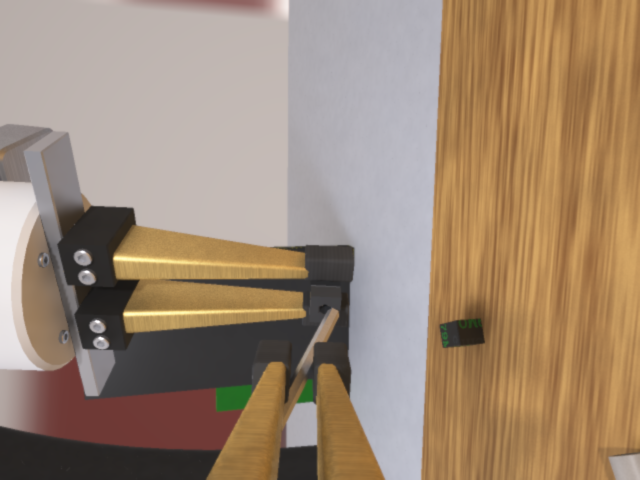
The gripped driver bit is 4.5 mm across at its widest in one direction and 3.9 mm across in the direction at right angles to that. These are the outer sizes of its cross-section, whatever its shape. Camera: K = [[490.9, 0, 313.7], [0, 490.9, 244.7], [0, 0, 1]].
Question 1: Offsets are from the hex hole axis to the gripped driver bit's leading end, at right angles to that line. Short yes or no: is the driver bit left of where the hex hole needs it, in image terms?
No
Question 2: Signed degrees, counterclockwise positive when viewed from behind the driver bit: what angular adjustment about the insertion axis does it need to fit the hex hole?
-13
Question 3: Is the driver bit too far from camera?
No
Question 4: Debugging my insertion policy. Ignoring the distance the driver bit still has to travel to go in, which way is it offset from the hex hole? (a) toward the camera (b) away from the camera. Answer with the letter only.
a
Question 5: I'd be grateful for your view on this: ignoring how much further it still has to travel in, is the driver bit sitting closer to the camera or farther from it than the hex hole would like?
closer
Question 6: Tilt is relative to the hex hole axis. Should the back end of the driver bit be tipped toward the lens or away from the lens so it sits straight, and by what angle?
Away from the lens, 3°
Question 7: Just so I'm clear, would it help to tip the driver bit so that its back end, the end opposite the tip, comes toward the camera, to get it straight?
No
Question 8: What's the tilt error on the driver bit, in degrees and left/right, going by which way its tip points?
18° right
